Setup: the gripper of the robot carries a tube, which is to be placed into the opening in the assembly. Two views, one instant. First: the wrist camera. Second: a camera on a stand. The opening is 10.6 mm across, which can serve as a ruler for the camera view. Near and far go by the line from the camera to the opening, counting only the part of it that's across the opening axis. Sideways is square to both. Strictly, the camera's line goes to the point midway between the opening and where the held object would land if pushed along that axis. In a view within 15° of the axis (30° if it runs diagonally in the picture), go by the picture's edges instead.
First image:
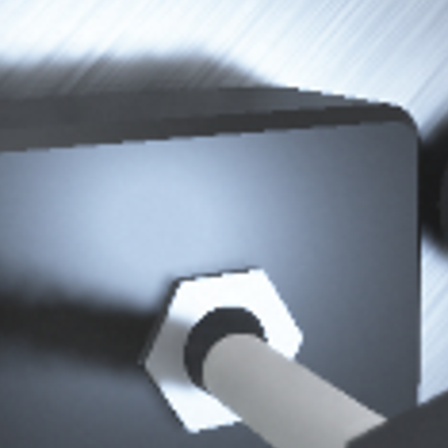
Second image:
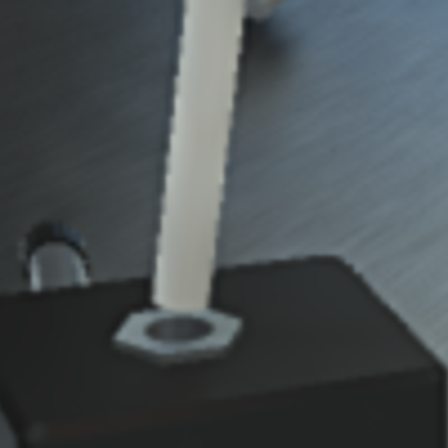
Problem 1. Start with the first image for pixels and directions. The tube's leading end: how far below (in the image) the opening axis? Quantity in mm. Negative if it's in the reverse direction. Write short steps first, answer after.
Tip at x=238, y=370, opening at x=226, y=351
Gap along the axis ≈ 4.1 mm
Pushed straight in, it lands at x=221, y=361
Its miss has a component of 11.7 px down in the image
Scale that way ≈ 8.91 px/mm
Offset = 11.7 / 8.91 = 1.3 mm
Answer: 1.3
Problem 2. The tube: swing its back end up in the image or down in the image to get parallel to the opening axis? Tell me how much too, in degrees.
Up, 4 degrees
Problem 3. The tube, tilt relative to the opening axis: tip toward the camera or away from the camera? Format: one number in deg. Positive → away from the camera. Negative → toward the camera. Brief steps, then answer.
If it were straight, the tube would be seen about 33° from end-on
It's seen about 25° from end-on
Its back end leans 33 - 25 = 8° toward the camera, so its tip points away from the camera
Answer: 8
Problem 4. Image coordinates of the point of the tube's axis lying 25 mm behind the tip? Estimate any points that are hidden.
x=330, y=436
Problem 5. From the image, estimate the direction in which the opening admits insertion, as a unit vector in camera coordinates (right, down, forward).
[-0.60, -0.28, 0.75]
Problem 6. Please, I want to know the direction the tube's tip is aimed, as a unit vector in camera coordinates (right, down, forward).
[-0.47, -0.29, 0.83]
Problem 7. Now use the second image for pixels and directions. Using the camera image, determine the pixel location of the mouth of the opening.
x=179, y=329
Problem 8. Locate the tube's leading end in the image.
x=180, y=302
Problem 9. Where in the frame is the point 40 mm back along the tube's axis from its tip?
x=209, y=53
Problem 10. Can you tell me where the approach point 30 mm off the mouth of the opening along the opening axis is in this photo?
x=167, y=145
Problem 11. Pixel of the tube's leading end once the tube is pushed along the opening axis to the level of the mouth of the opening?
x=182, y=326
